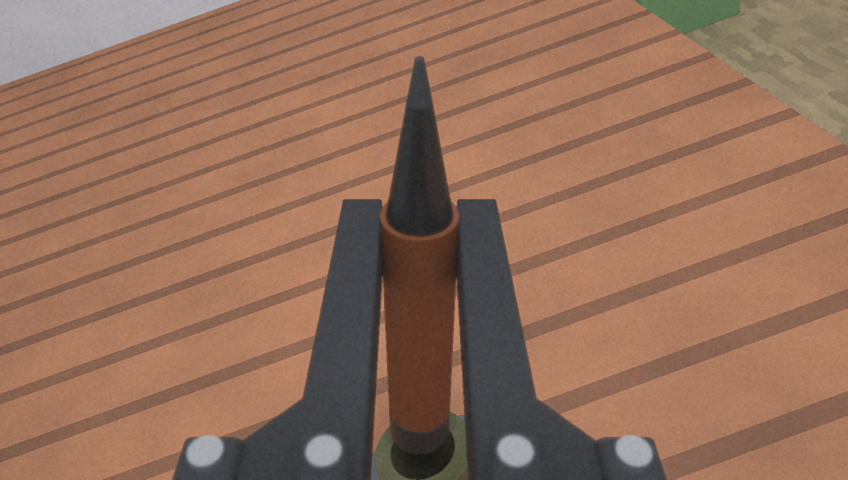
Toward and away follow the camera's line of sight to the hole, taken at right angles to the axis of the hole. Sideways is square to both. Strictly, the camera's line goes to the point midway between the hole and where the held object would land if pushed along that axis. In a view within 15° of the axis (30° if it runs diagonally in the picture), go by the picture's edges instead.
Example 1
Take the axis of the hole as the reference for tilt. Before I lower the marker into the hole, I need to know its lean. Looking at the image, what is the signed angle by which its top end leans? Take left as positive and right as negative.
-14°
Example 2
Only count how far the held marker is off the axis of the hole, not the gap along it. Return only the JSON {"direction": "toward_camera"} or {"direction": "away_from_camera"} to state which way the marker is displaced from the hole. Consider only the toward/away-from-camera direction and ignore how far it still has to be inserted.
{"direction": "toward_camera"}
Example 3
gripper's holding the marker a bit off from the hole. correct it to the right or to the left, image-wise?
to the left
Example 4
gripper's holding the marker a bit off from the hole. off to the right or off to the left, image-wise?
to the right
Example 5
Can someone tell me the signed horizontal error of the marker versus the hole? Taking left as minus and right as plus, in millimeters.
+1.3 mm
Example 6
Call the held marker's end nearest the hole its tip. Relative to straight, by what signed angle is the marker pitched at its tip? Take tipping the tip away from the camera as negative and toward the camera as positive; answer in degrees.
-6°
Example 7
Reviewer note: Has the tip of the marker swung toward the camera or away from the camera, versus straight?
The tip has swung 6° away from the camera.
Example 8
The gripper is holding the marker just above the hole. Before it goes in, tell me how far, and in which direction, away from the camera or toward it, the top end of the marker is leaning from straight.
6 degrees, toward the camera
